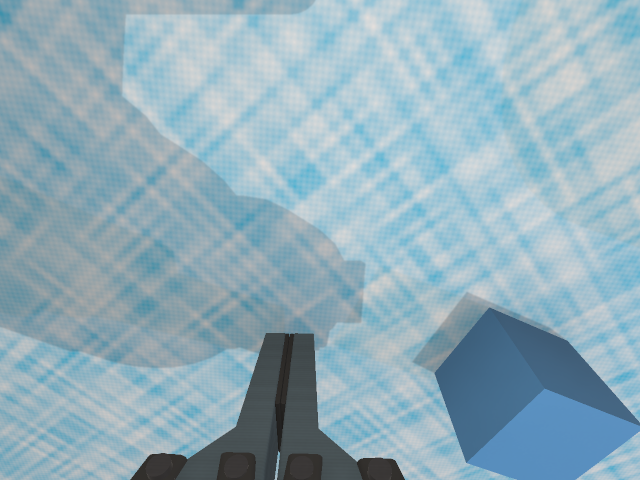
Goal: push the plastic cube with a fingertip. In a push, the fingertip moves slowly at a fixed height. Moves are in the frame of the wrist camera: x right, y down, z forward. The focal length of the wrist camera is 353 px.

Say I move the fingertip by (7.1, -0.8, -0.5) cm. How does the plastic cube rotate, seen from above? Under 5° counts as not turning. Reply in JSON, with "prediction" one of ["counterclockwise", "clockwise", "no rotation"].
{"prediction": "clockwise"}

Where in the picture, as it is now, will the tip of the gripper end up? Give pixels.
(525, 335)

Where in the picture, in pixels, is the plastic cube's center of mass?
(521, 395)

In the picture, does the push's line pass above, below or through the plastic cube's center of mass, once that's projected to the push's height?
Above it

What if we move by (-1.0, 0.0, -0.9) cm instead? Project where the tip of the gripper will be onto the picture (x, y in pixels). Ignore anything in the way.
(253, 366)

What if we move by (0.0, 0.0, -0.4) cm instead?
(289, 361)

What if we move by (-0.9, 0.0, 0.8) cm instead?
(265, 349)
